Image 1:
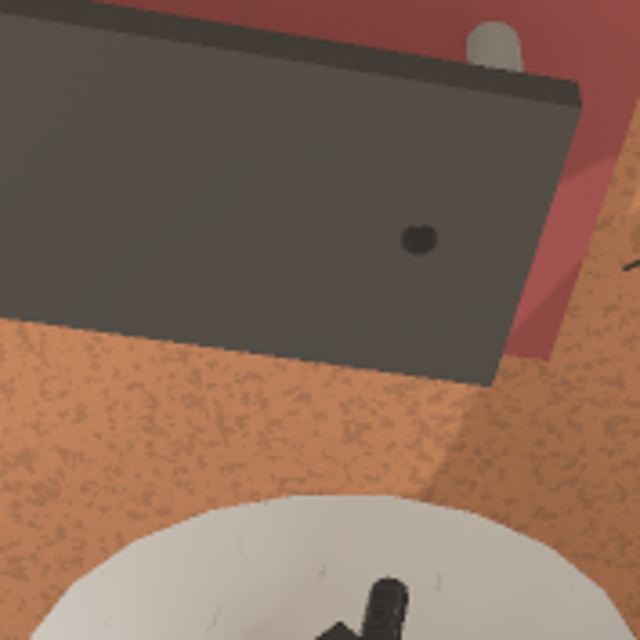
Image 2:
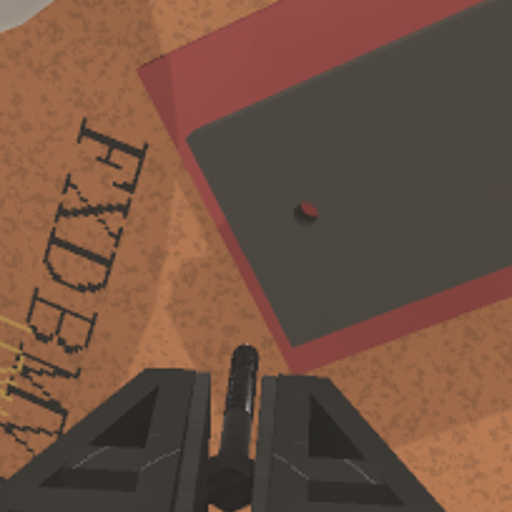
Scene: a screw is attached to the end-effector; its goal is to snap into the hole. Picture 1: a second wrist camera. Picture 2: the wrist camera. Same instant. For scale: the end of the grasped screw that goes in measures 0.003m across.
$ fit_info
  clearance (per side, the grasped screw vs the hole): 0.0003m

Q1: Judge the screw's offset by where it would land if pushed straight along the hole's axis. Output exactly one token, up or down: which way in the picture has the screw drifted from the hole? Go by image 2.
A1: up
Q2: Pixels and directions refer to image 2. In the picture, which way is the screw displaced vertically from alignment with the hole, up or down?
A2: Up
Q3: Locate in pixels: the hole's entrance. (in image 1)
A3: [419, 239]
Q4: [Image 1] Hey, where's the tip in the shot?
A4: [390, 592]
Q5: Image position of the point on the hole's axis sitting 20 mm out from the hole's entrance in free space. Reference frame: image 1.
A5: [429, 386]
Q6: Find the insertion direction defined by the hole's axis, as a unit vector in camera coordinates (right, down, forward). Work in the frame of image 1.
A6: [-0.04, -0.60, 0.80]
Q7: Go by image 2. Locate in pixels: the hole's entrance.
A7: [305, 214]
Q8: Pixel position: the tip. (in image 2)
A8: [245, 356]
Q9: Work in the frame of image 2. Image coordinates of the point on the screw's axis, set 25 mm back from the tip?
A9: [230, 477]
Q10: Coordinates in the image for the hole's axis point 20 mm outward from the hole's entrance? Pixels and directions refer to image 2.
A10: [266, 271]
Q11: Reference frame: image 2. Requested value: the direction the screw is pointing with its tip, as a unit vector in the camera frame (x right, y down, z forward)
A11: [0.04, -0.24, 0.97]
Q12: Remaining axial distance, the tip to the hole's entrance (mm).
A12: 45.0 mm
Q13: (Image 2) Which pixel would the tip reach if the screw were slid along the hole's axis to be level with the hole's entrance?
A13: [338, 210]
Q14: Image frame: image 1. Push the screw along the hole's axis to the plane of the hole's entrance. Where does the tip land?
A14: [372, 221]
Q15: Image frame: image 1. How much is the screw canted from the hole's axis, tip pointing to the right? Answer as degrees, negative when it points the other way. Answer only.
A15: 10
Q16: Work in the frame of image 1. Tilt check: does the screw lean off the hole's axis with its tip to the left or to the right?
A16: right
